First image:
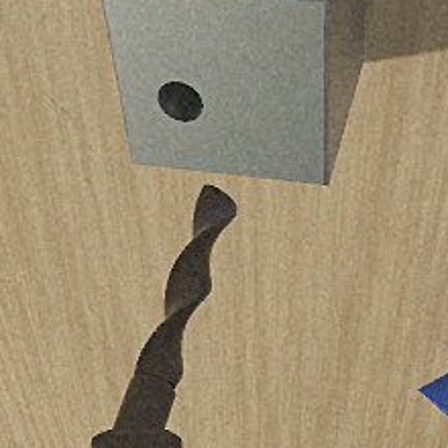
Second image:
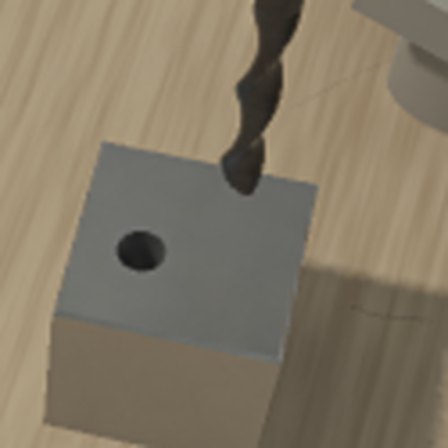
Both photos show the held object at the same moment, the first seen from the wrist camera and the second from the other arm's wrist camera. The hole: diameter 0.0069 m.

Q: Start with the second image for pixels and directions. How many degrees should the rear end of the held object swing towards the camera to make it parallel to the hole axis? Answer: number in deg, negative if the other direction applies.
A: 1
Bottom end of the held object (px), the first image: [220, 198]
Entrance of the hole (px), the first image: [180, 101]
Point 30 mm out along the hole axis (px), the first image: [119, 247]
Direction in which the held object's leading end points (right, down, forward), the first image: [0.22, -0.81, 0.54]
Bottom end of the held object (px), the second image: [237, 181]
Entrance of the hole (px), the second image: [141, 251]
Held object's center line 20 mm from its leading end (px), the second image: [261, 78]
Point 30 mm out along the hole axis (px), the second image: [161, 113]
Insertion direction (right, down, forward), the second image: [0.02, 0.49, 0.87]
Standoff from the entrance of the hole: 19.2 mm
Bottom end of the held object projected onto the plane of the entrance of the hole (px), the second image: [219, 265]
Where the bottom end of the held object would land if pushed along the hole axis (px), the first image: [252, 106]
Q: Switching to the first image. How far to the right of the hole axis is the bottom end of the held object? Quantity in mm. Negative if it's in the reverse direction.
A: 9.9
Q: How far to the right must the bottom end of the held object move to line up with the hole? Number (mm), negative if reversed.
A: -9.9
